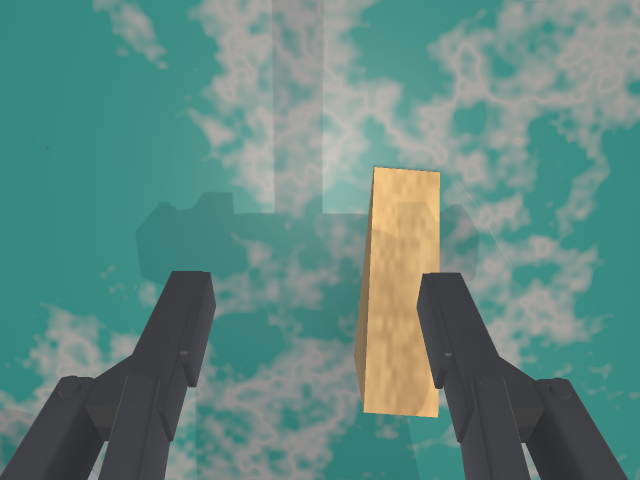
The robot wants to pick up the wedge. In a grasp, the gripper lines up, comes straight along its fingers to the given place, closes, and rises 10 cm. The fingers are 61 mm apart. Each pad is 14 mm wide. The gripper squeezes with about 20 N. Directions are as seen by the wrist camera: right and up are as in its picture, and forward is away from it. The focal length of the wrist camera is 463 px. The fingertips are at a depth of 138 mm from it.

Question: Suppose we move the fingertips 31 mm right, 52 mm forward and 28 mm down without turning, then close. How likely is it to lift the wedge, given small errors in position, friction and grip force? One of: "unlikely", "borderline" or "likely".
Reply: likely

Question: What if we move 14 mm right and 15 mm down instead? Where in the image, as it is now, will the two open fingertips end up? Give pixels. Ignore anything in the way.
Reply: (259, 339) and (464, 340)

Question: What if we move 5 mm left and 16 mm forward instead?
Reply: (211, 283) and (395, 284)

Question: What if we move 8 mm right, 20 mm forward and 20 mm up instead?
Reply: (251, 224) and (430, 225)

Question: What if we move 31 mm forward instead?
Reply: (233, 279) and (400, 280)

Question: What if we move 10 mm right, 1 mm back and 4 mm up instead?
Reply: (245, 274) and (453, 276)

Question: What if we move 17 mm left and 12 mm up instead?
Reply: (154, 247) and (360, 248)

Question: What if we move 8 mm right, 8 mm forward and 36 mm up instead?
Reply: (246, 170) and (439, 171)
